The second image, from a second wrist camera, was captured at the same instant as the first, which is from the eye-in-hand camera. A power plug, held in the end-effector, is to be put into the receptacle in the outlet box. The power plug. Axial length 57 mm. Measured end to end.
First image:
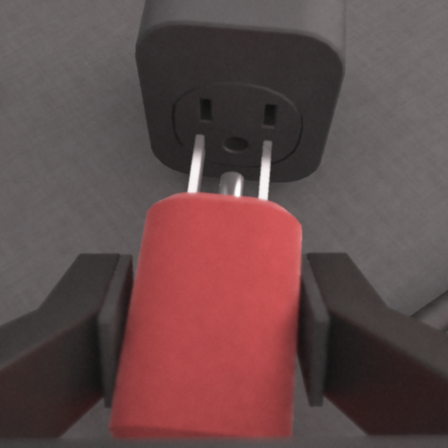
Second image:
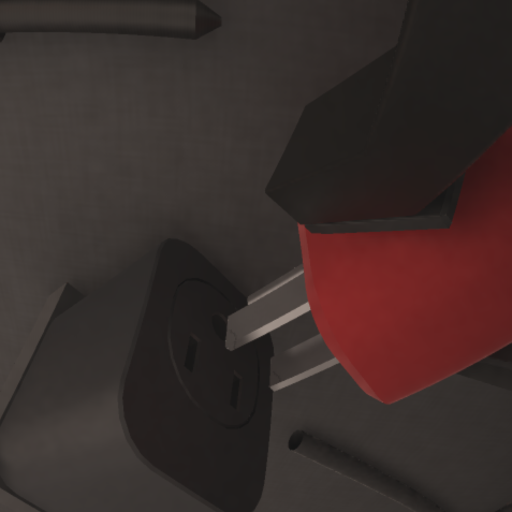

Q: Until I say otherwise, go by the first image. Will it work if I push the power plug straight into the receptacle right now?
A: Yes. It's lined up and straight, so guide it straight in.
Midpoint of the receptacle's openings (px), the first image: (236, 129)
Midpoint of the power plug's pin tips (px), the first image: (233, 160)
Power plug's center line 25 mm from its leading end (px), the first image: (220, 276)
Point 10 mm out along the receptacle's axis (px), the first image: (231, 170)
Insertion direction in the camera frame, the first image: [0.10, -0.89, 0.45]
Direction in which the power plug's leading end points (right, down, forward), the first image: [0.10, -0.89, 0.45]
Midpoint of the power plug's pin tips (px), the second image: (251, 332)
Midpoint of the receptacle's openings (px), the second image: (218, 350)
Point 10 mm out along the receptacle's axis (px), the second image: (263, 327)
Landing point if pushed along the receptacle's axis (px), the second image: (219, 349)
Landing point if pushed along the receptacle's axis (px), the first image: (236, 129)
